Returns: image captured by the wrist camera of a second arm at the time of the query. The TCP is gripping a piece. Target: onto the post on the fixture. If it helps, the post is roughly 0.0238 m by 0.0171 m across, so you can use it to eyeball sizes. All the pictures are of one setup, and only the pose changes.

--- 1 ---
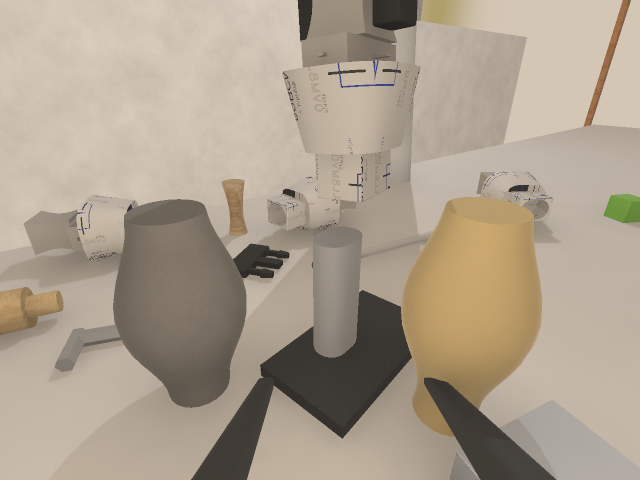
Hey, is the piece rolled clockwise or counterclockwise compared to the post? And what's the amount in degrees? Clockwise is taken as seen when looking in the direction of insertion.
counterclockwise, 7°
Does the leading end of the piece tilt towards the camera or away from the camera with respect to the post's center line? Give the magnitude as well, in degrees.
towards, 4°
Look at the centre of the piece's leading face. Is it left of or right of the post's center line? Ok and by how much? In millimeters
right, 6.6 mm
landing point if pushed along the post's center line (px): (353, 227)
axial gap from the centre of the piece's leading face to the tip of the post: 16.5 mm

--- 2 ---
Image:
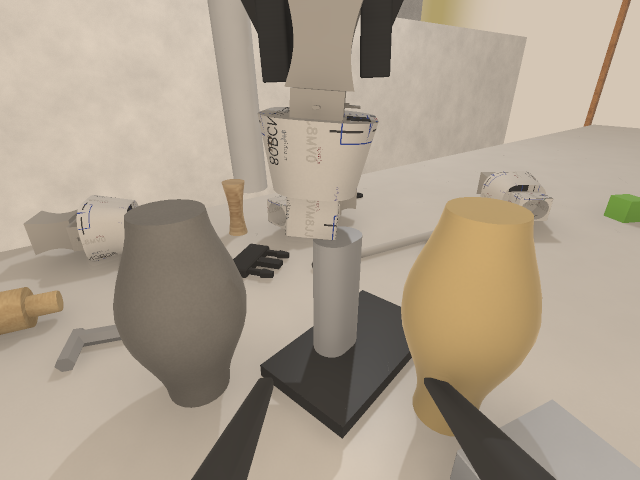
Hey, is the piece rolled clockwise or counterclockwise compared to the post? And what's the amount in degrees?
counterclockwise, 36°
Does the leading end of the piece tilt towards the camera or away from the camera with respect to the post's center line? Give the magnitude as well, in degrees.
0°
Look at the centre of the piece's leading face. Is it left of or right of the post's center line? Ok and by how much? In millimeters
left, 10.8 mm
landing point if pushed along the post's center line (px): (313, 227)
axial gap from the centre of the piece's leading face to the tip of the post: 0.8 mm

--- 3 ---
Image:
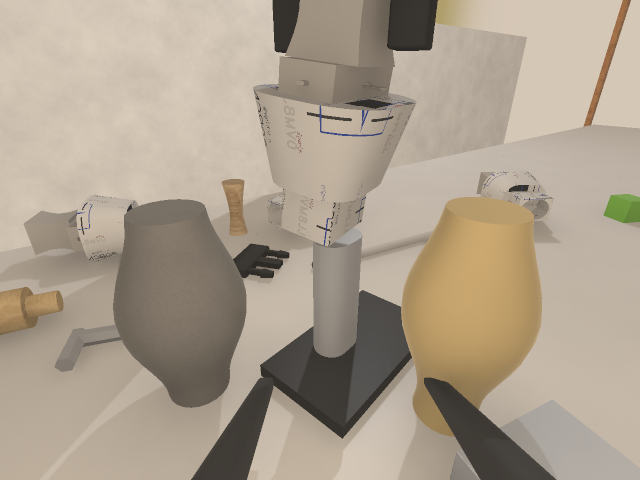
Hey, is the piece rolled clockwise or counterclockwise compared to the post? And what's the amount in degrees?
counterclockwise, 9°
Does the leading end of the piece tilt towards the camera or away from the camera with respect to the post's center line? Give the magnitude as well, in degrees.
away, 5°
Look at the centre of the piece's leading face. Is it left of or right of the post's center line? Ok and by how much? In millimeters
left, 6.2 mm
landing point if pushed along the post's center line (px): (322, 245)
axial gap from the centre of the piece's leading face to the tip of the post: 9.4 mm

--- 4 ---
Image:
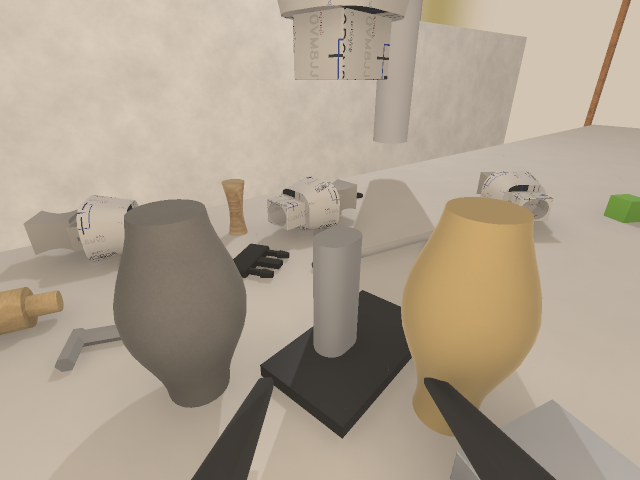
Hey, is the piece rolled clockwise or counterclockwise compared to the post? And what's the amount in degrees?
0°
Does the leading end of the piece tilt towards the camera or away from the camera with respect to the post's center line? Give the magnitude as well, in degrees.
0°
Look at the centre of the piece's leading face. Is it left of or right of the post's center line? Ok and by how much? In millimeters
0.0 mm
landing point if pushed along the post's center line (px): (337, 236)
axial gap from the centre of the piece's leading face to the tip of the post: 61.3 mm

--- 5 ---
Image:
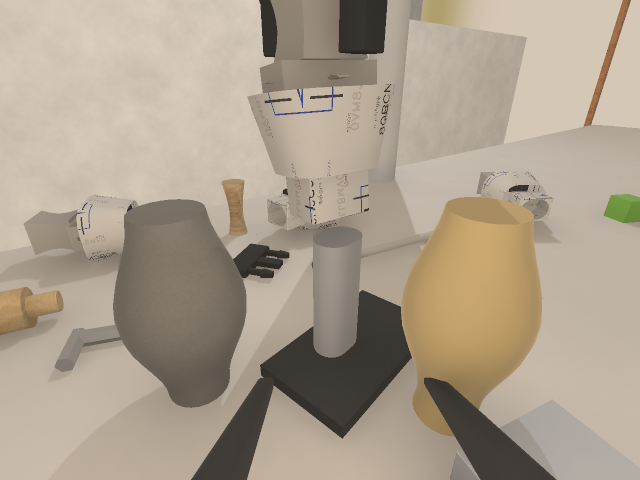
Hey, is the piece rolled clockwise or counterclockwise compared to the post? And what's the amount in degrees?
clockwise, 18°
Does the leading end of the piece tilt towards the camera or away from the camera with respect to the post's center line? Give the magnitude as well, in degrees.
towards, 4°
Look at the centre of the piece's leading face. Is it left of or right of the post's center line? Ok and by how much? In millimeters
left, 4.0 mm
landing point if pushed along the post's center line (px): (328, 232)
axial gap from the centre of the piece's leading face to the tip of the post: 9.5 mm

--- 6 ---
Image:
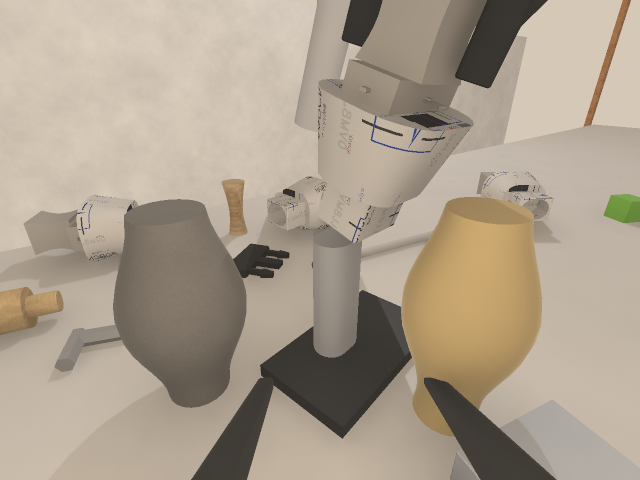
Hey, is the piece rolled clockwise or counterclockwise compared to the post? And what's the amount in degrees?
clockwise, 2°
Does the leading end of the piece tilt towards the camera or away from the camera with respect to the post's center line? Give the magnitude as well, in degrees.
away, 10°
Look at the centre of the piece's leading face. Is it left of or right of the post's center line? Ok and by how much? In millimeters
right, 7.4 mm
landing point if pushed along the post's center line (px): (355, 239)
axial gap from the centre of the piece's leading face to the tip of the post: 8.7 mm

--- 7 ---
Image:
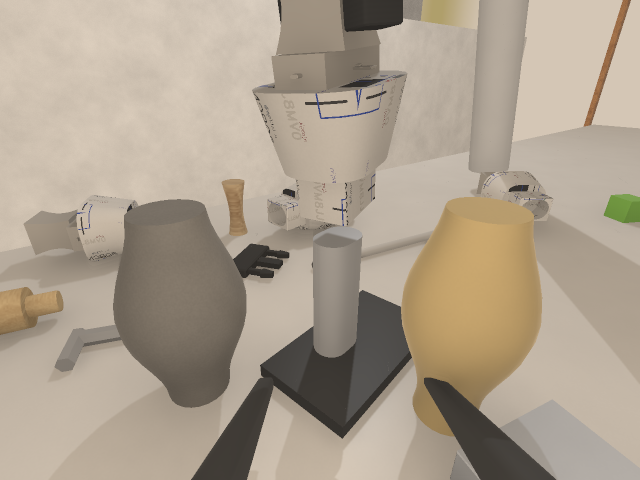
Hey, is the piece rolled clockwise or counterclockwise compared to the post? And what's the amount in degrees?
counterclockwise, 10°
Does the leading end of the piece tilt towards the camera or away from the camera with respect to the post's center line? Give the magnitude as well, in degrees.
away, 6°
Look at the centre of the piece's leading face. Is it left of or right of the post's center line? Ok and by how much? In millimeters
right, 0.1 mm
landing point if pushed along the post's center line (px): (338, 236)
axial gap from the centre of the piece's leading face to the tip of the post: 13.3 mm
